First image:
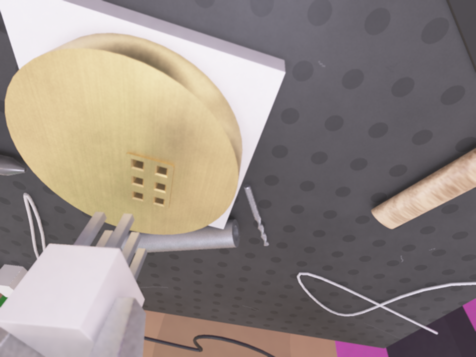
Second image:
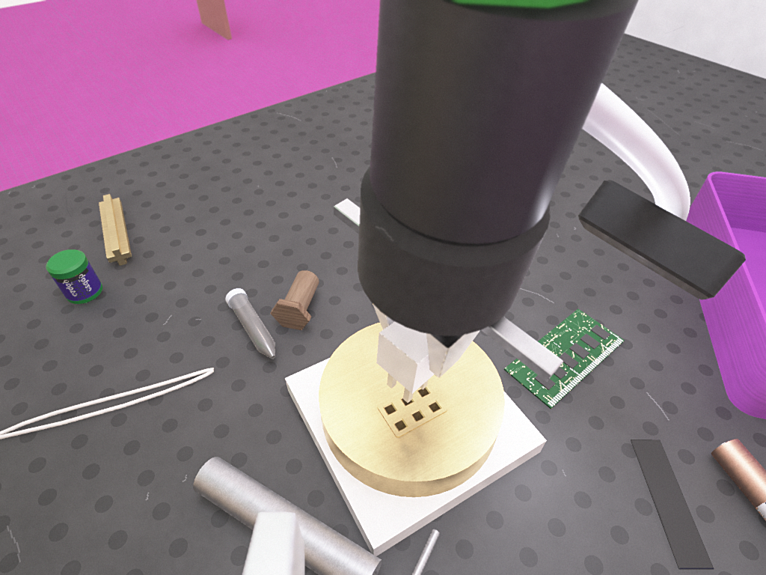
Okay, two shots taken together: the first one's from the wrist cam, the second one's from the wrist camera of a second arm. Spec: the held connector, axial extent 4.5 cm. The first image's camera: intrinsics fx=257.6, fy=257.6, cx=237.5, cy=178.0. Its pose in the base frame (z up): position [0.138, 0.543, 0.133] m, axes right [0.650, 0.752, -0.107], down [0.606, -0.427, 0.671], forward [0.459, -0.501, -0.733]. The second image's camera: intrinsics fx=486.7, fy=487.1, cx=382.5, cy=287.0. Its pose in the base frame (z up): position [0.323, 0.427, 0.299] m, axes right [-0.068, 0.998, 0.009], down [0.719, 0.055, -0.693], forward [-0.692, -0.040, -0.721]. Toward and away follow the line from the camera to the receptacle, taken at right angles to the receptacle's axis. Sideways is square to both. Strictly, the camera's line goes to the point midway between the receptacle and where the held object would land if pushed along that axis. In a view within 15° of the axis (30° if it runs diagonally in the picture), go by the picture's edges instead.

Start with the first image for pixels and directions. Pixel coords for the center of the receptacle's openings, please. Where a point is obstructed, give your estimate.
(148, 184)

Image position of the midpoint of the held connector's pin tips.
(123, 233)

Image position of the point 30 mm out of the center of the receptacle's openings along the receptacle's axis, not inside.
(124, 230)

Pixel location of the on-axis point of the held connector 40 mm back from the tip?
(72, 332)

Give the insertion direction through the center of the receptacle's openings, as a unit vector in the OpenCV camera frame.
[0.11, -0.67, 0.73]

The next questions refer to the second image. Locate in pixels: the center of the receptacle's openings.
(412, 407)

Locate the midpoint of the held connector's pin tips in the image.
(414, 378)

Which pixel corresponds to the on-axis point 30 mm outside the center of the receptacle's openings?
(415, 379)

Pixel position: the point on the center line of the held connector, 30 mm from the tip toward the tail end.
(420, 345)

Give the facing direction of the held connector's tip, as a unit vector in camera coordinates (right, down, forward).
[-0.06, 0.70, 0.71]

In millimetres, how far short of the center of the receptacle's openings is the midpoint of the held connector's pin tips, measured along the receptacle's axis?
31.3 mm

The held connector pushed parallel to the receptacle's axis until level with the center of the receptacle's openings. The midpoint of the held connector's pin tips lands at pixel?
(411, 407)

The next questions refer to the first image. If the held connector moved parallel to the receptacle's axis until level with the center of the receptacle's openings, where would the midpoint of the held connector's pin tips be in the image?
(148, 185)

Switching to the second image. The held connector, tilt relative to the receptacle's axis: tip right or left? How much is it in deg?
Left, 3 deg

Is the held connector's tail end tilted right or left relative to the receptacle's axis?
Right

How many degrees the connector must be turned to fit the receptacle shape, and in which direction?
15° clockwise

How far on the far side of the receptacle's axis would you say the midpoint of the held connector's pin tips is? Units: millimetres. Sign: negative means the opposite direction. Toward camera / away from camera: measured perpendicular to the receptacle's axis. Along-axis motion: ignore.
-0.4

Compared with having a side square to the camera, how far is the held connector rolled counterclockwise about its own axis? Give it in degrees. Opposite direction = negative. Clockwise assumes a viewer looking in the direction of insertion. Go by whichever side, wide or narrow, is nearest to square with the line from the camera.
-33
